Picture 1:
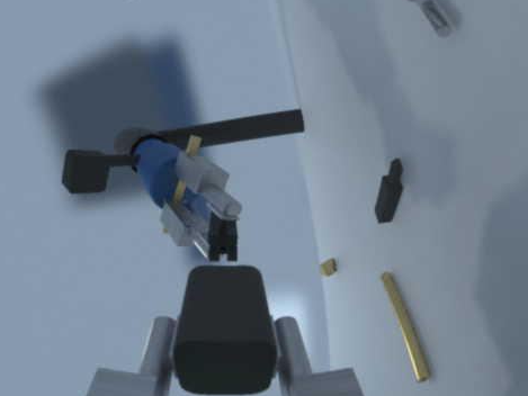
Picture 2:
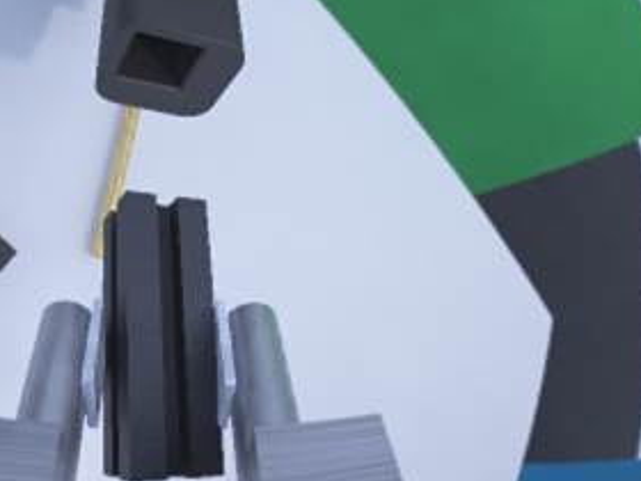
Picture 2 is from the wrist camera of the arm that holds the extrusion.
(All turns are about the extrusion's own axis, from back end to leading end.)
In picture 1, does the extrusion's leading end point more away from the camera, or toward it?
Toward
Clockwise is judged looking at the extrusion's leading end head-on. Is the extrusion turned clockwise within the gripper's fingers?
No
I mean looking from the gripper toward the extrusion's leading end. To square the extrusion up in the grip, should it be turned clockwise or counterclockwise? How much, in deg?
Counterclockwise, 20°
